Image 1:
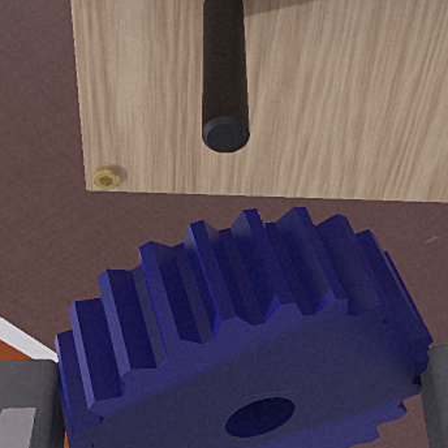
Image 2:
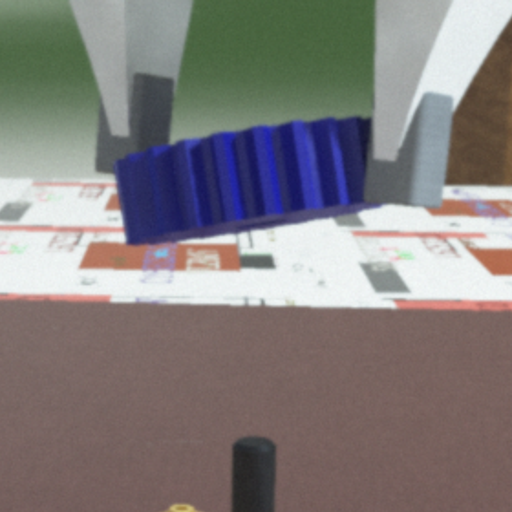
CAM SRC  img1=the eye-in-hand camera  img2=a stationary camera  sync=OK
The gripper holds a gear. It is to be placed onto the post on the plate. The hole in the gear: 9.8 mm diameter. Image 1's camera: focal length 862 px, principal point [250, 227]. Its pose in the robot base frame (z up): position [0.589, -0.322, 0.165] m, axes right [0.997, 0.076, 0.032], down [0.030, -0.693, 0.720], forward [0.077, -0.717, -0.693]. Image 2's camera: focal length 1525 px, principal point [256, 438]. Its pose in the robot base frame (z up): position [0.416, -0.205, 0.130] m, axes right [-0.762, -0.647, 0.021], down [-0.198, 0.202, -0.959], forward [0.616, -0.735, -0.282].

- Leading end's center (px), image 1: [229, 328]
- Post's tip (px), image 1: [225, 138]
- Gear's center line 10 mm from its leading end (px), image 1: [249, 386]
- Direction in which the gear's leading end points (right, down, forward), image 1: [-0.29, -0.73, 0.62]
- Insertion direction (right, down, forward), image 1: [-0.03, -0.72, 0.69]
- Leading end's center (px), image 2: [260, 224]
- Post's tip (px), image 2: [254, 441]
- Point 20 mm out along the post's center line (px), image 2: [256, 339]
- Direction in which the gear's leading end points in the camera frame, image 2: [0.16, 0.98, 0.09]
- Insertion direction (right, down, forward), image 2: [-0.02, 0.96, 0.28]
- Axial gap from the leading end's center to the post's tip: 42 mm
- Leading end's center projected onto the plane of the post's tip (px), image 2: [256, 440]
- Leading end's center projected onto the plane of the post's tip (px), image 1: [226, 141]
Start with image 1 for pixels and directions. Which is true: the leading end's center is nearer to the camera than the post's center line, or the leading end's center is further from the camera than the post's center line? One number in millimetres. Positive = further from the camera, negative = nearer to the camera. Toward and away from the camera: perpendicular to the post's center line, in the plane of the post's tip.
1
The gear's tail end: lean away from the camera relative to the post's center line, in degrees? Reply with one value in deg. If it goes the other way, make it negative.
3
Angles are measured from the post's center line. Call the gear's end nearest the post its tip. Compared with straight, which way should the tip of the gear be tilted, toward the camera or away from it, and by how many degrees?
Away from the camera, 3°
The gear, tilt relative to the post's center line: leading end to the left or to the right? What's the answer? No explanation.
Left
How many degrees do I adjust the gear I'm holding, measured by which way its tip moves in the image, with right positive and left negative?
15°
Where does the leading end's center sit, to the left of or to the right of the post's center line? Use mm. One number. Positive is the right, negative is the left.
0
